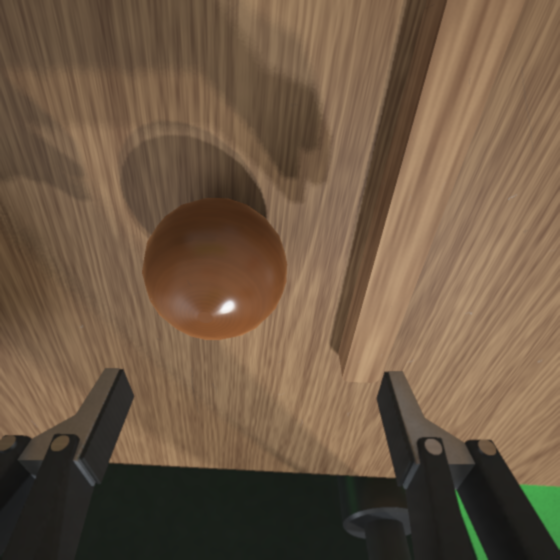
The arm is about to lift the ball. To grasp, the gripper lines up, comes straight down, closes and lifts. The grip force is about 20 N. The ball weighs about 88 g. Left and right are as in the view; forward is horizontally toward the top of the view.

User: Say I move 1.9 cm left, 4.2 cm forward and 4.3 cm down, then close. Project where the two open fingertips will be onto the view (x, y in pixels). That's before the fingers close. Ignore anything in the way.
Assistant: (90, 223) and (324, 226)

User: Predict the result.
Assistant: It slips out as the fingers close.

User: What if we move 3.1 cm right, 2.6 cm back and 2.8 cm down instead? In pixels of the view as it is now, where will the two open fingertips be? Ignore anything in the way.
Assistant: (230, 367) and (423, 369)

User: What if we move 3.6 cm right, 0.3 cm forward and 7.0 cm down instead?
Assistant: (245, 265) and (420, 267)

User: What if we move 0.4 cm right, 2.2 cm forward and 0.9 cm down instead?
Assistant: (132, 320) and (396, 323)

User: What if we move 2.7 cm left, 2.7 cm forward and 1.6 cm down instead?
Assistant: (49, 297) and (307, 299)
